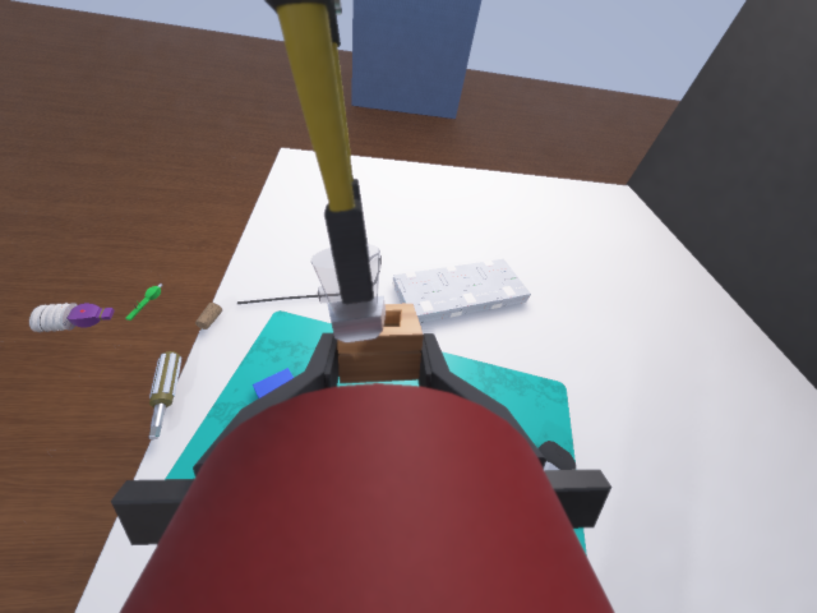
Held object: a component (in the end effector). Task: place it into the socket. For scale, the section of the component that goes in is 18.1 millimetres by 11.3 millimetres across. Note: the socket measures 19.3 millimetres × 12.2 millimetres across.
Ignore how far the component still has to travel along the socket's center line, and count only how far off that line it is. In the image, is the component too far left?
Yes
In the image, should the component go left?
No
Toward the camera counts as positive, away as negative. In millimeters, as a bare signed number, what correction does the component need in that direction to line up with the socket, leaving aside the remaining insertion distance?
-27.2
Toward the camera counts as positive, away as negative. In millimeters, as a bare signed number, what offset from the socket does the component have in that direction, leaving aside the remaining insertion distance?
27.2
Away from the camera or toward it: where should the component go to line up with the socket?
Away from it
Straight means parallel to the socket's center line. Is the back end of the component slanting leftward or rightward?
It slants leftward.
